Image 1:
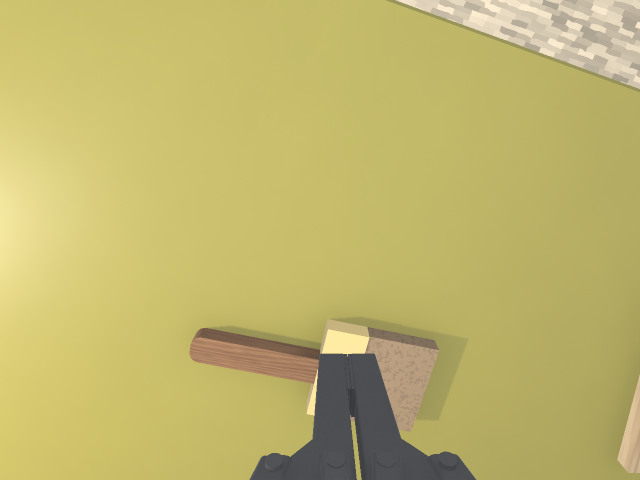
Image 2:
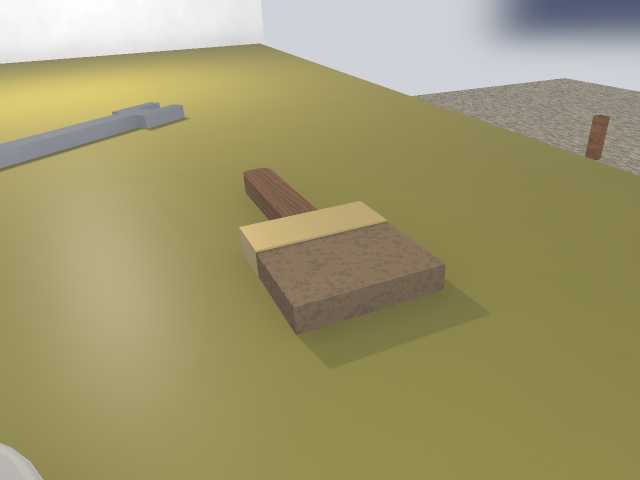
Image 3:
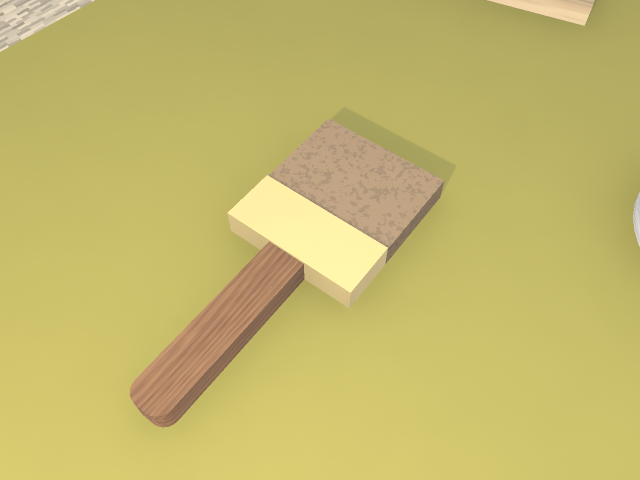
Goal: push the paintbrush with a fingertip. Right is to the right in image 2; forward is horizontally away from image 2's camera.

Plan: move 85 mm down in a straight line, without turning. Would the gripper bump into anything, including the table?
No.
